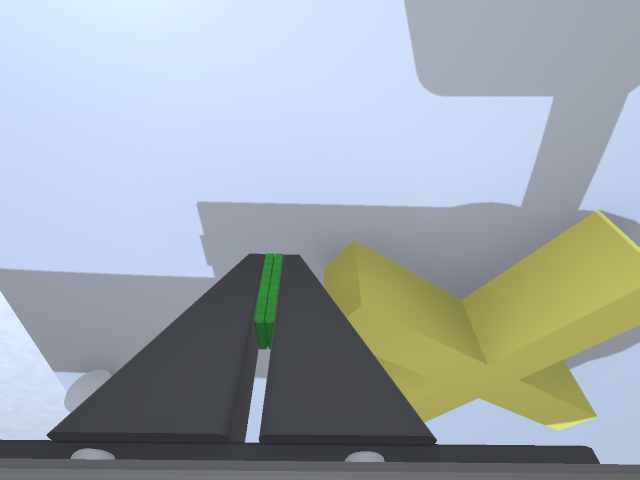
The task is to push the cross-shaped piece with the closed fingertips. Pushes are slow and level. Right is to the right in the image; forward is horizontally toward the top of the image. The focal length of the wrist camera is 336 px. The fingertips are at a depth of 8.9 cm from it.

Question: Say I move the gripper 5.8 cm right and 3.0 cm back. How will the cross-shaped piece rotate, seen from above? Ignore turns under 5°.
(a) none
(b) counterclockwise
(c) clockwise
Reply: c
